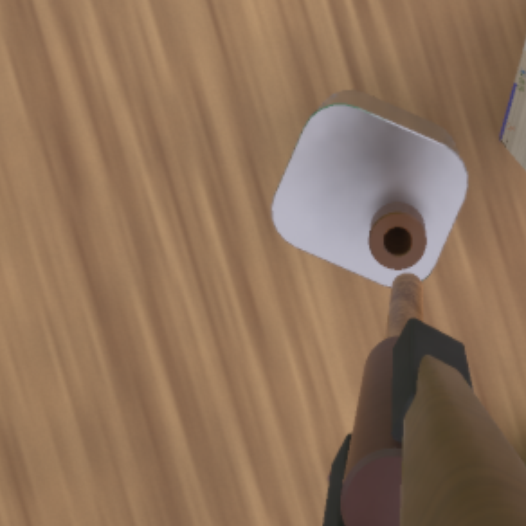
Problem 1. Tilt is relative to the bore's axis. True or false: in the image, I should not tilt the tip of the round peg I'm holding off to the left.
False
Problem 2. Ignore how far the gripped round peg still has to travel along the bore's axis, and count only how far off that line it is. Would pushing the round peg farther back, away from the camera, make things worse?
Yes
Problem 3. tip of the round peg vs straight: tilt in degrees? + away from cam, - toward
+3°
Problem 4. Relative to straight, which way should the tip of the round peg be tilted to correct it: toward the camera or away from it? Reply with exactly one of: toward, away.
toward
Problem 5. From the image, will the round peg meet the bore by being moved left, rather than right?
Yes
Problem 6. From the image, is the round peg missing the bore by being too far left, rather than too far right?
No
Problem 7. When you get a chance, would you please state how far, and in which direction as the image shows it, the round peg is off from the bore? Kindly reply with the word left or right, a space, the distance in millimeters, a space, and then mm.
right 2 mm
